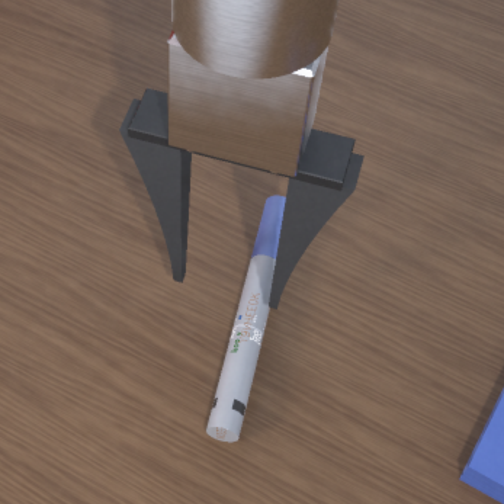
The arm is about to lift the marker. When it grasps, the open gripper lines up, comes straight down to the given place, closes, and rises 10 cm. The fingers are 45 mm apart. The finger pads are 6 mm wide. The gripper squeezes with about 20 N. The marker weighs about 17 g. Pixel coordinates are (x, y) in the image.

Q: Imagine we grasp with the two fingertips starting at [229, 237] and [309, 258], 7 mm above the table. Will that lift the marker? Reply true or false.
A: true
